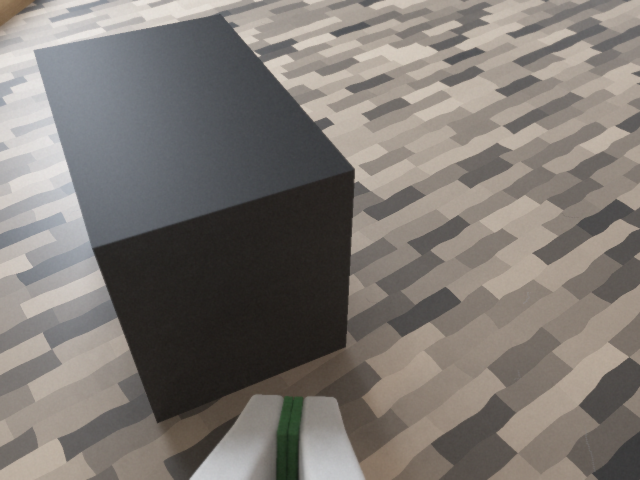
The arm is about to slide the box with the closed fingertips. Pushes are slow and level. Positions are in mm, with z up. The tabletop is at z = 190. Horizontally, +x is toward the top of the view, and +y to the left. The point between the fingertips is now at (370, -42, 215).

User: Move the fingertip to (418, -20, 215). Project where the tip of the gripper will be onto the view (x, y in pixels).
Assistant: (228, 297)

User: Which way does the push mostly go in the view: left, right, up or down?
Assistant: up

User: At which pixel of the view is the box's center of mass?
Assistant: (191, 200)

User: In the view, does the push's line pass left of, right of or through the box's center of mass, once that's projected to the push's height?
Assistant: Through it

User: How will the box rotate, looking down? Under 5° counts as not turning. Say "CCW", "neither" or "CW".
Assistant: neither

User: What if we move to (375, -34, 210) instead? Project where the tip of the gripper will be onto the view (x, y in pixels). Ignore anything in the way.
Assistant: (265, 424)

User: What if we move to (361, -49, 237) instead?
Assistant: (316, 419)
